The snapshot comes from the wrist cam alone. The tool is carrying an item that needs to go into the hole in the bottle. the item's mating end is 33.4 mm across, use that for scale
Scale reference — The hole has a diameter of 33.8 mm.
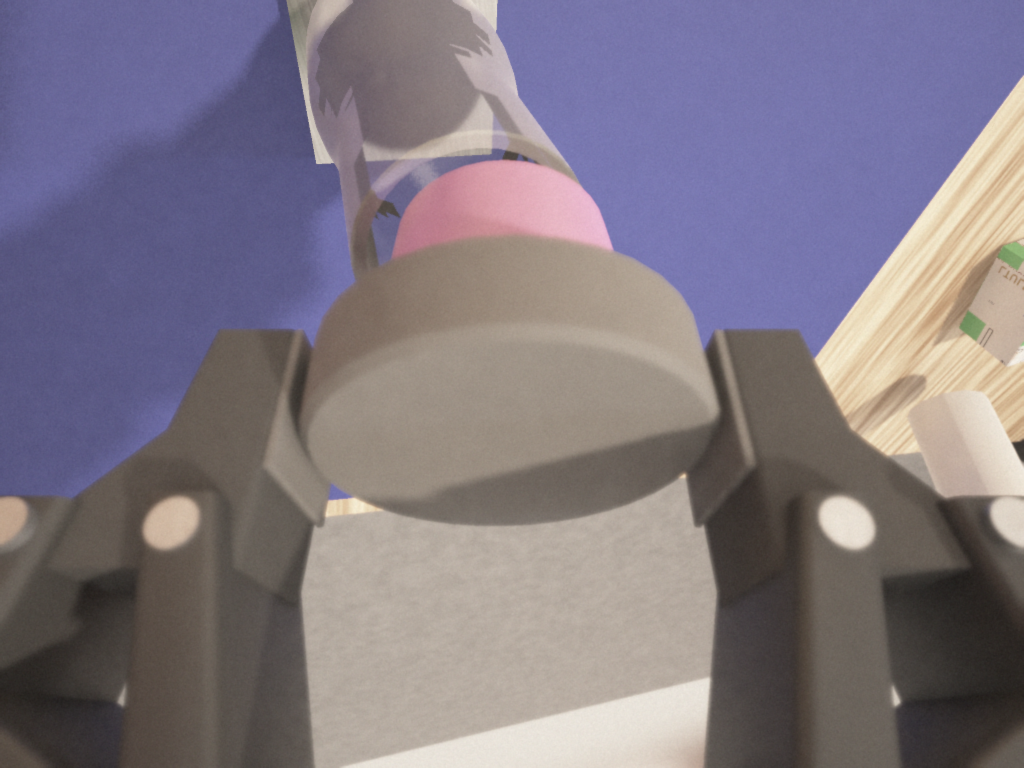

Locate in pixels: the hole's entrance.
[475, 253]
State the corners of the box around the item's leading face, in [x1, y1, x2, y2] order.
[397, 161, 605, 315]
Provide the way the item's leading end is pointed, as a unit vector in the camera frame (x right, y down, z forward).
[-0.04, -0.83, 0.55]
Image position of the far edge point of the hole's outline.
[508, 325]
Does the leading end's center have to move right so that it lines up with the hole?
no
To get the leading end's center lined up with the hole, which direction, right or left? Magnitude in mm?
3.9 mm left
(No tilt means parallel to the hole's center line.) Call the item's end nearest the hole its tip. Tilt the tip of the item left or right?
Left
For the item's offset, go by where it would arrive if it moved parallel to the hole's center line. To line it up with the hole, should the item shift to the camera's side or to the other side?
the other side
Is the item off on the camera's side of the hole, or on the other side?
the camera's side
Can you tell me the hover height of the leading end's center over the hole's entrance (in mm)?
5.6
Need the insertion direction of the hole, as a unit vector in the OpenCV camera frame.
[-0.26, -0.70, 0.67]
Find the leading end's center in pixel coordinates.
[502, 250]
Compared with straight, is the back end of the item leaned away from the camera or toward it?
Away from the camera
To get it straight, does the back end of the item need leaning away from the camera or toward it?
Toward the camera
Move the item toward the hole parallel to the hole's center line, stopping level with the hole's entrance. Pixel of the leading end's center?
[492, 230]
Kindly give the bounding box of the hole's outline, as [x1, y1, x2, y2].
[366, 148, 577, 335]
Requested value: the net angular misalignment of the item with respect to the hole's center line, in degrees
16
